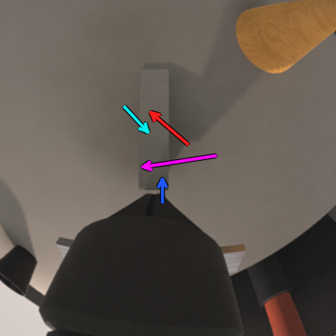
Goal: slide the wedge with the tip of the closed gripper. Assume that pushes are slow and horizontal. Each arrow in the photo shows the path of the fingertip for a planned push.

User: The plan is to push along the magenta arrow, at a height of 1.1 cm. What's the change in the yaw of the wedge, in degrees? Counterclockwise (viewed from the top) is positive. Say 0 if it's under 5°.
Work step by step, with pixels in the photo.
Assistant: The push goes from (215, 155) to (142, 166).
In the photo, it goes mostly left.
The center of mass is at (154, 139).
The push's line passes below the center of mass.
Pushing left, below the center of mass, turns it clockwise.
Answer: -39
